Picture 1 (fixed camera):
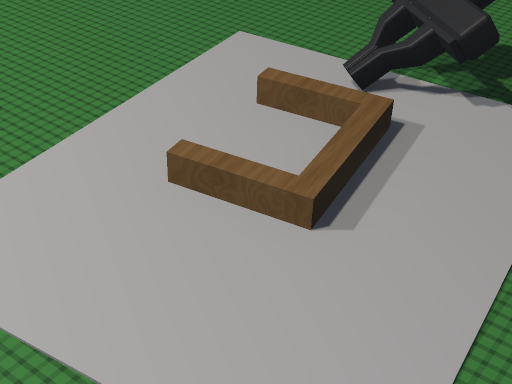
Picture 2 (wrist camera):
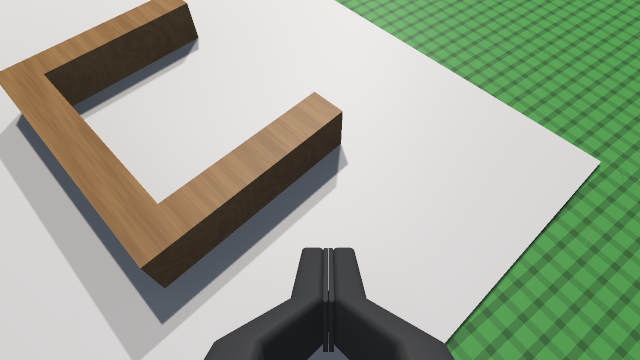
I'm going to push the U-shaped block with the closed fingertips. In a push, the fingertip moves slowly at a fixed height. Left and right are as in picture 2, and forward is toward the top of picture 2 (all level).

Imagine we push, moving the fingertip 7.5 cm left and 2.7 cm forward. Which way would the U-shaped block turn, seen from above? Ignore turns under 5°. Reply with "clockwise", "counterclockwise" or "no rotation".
clockwise

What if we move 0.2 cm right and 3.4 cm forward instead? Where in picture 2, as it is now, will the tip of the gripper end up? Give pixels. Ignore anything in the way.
(331, 196)
